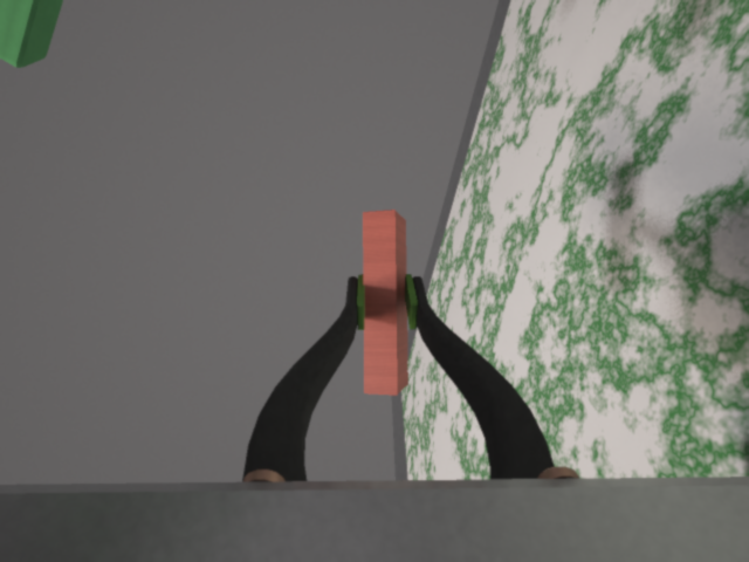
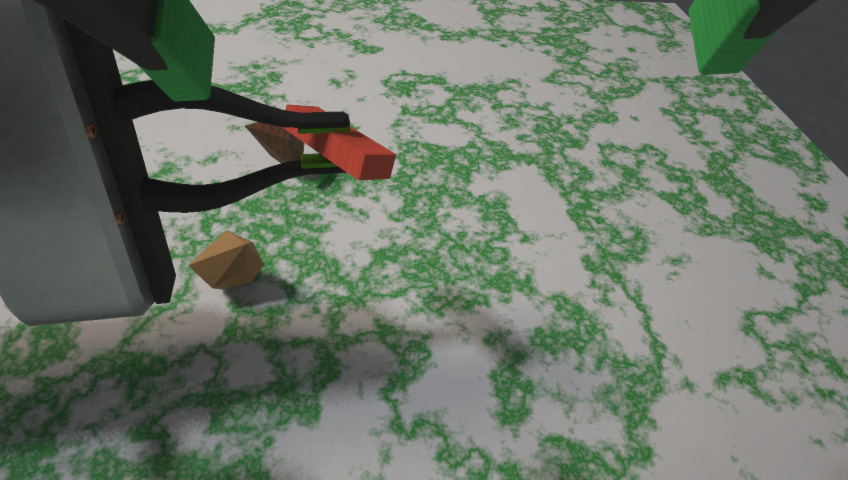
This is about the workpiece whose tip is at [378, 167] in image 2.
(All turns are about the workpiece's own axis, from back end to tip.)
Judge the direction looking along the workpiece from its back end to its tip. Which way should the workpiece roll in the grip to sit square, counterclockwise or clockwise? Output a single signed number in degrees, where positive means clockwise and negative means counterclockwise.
17
